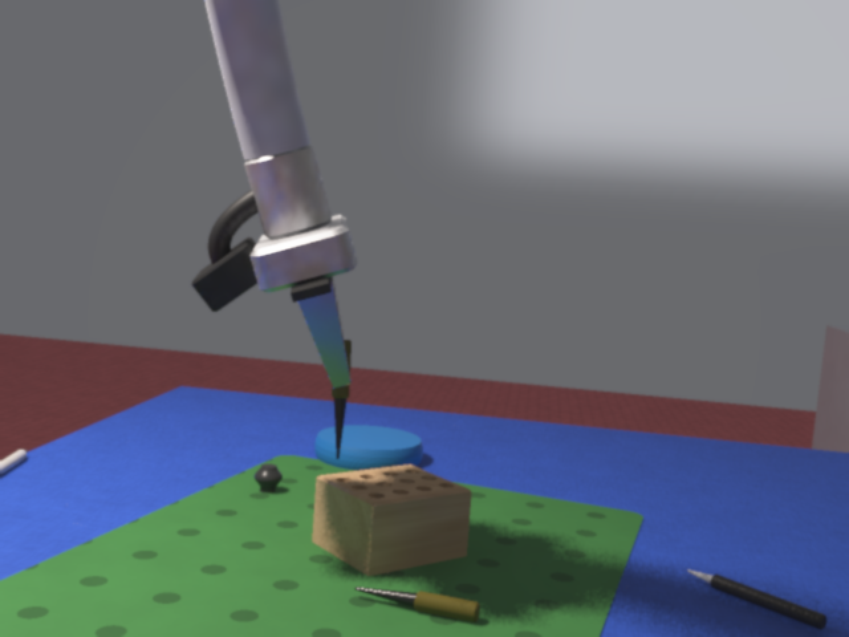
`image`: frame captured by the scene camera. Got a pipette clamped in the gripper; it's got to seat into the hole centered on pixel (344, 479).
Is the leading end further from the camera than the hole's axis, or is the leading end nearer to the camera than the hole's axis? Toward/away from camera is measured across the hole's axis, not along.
nearer
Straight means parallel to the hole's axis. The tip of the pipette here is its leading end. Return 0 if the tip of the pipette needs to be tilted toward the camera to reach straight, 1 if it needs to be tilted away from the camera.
1
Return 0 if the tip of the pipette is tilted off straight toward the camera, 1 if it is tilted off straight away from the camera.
0
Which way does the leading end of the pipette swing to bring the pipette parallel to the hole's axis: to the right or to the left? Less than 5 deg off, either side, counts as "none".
none
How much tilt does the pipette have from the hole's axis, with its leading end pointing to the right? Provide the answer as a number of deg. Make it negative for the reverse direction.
1
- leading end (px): (337, 459)
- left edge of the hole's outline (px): (335, 479)
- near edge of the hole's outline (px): (343, 482)
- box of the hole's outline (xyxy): [335, 477, 352, 482]
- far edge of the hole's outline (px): (344, 477)
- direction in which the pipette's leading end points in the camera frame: [-0.04, 1.00, -0.06]
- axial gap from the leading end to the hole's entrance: 25 mm
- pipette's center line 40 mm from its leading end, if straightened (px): (342, 396)
